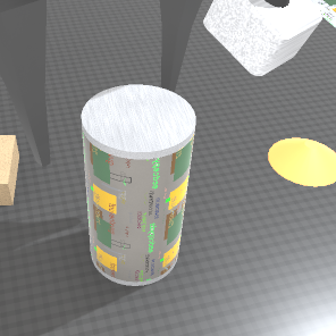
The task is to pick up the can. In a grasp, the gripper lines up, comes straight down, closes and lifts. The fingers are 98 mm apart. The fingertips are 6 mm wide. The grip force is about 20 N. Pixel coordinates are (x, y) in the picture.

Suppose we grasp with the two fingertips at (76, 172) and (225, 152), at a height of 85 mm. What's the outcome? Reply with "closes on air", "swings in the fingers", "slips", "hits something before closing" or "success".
success
